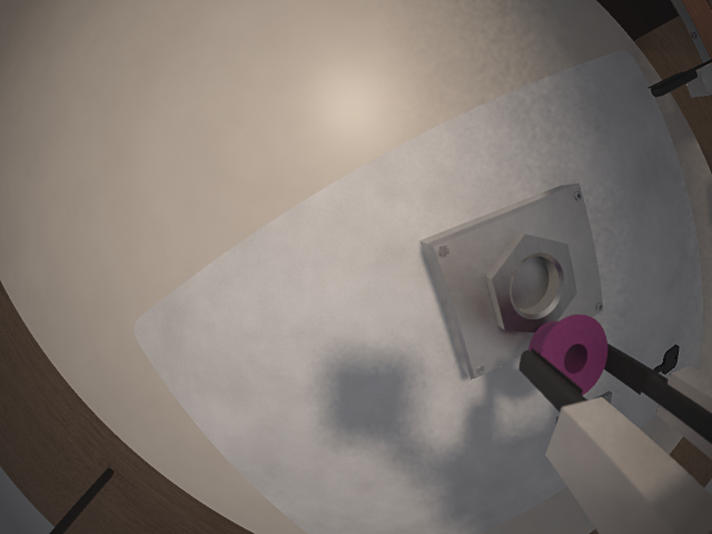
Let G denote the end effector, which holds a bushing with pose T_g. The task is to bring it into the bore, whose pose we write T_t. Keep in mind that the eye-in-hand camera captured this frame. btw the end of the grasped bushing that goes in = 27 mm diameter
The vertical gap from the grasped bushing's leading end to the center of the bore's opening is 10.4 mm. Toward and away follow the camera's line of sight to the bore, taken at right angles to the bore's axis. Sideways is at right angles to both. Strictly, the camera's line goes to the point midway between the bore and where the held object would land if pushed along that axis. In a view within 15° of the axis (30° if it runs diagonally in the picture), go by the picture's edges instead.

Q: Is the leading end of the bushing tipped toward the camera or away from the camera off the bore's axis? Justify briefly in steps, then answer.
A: If it were straight, the bushing would be seen about 43° from end-on
It's seen about 33° from end-on
Its tail end leans 43 - 33 = 10° toward the camera, so its leading end points away from the camera
=> away

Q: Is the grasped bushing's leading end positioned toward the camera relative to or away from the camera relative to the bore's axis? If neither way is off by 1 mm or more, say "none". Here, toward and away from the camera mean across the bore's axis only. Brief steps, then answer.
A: Leading end at (552, 349), bore at (538, 286)
Gap along the axis ≈ 10.4 mm
Pushed straight in, it lands at (541, 341)
Its miss has a component of 28.5 px away from the camera
Scale that way ≈ 1.56 px/mm
Offset = 28.5 / 1.56 = 18.3 mm
=> away

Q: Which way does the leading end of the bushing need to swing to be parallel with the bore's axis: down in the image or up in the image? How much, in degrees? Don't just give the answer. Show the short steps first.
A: Leading end at (552, 349)
20 mm back along its center line: (574, 358)
If it were straight, that would be at (576, 367)
The difference has a component of 7.0 px up in the image
At about 2.42 px/mm, that's 7.0 / 2.42 = 2.9 mm
Its tail end leans asin(2.9 / 20) = 8° that way, so its leading end points down in the image
=> 8° up

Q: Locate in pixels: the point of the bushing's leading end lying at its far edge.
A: (571, 359)

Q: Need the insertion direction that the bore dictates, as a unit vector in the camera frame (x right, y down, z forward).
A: [0.03, -0.17, 0.99]

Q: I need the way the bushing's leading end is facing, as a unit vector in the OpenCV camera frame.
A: [0.12, 0.04, 0.99]

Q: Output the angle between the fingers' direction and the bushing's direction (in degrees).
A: 13

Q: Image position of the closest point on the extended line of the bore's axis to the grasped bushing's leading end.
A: (550, 291)
